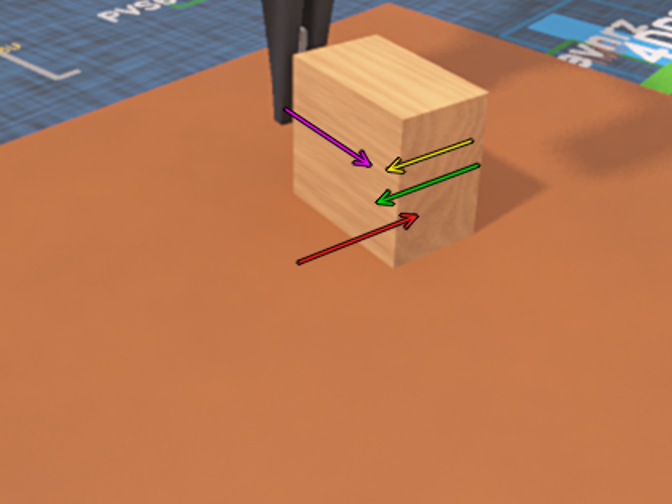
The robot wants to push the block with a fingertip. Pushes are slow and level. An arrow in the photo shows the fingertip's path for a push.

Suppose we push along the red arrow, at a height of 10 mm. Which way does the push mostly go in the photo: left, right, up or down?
right

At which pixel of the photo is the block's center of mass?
[384, 146]

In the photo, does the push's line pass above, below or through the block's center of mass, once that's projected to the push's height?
Below it

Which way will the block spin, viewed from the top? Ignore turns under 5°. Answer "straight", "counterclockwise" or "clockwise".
counterclockwise
